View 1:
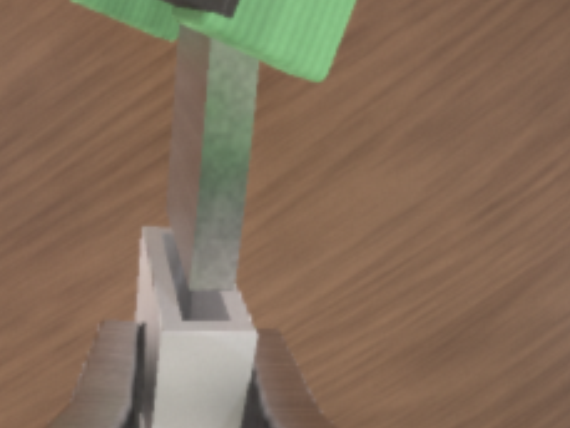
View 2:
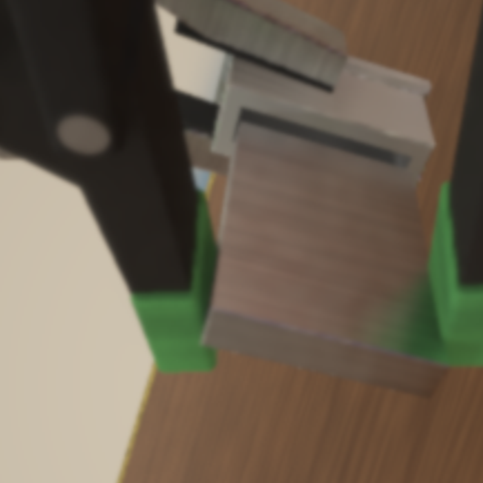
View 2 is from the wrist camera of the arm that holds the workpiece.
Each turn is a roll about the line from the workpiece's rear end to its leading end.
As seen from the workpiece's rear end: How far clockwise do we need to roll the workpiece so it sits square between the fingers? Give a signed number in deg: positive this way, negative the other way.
-19
